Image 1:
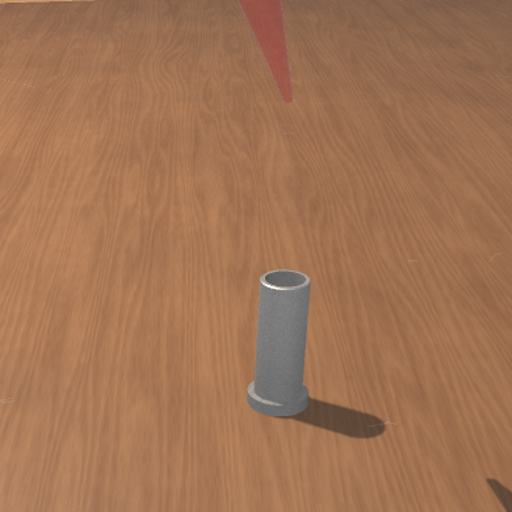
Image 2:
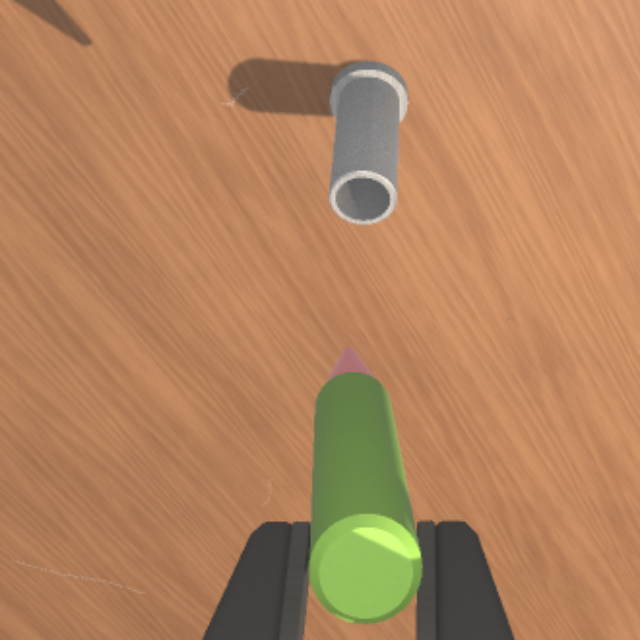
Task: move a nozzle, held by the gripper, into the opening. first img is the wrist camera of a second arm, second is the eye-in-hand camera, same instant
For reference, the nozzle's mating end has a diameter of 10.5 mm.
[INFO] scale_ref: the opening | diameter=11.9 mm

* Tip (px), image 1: (288, 100)
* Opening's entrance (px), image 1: (285, 278)
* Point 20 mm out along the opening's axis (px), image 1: (289, 214)
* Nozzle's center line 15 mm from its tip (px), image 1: (276, 56)
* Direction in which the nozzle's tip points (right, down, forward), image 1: [0.38, 0.52, 0.76]
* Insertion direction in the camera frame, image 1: [0.04, 0.88, 0.48]
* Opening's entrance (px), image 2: (362, 199)
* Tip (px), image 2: (348, 352)
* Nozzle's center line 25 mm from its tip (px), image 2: (351, 387)
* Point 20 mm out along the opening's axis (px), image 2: (359, 260)
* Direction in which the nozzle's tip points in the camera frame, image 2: [-0.05, -0.08, 1.00]
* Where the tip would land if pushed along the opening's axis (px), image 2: (360, 171)
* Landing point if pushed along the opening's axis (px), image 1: (277, 288)

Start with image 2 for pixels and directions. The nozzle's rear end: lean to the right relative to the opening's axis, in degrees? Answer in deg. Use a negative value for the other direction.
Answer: +2

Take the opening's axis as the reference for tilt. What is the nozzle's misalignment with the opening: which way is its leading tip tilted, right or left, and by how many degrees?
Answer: Left, 2 degrees

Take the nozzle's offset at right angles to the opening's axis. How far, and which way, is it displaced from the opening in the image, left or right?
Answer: 0.9 mm left

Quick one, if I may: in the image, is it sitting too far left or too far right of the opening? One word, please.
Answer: left

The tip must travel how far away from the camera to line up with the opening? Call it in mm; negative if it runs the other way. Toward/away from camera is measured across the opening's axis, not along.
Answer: +7.5

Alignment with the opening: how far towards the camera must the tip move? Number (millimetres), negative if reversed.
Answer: -7.5

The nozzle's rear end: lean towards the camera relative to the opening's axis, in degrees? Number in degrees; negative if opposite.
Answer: +33

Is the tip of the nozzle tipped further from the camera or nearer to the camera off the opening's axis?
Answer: Further

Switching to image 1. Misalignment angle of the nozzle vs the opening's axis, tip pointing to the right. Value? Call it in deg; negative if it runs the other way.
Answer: +14

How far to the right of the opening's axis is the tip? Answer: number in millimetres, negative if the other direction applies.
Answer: -2.2

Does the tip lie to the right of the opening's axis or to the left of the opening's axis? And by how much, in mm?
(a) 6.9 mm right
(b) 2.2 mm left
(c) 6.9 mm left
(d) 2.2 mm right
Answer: b

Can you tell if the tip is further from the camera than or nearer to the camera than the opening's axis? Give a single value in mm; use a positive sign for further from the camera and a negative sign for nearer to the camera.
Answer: -7.2
